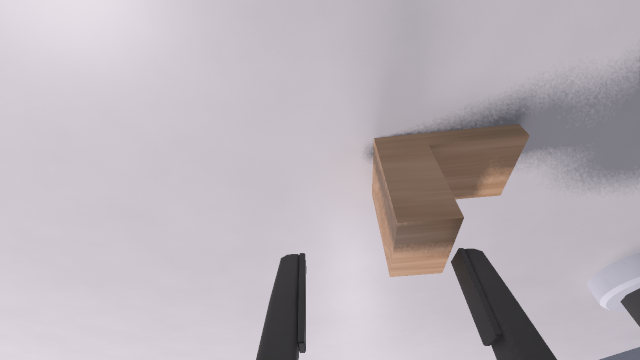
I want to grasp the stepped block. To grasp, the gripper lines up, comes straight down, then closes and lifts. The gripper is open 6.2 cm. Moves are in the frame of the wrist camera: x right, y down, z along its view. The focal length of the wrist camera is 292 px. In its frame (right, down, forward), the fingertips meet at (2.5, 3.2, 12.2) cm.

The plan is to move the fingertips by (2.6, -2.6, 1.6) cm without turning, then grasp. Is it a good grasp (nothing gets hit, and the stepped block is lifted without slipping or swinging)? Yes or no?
Yes

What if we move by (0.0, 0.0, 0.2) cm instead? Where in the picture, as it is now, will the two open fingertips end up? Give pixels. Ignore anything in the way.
(306, 257) and (451, 253)
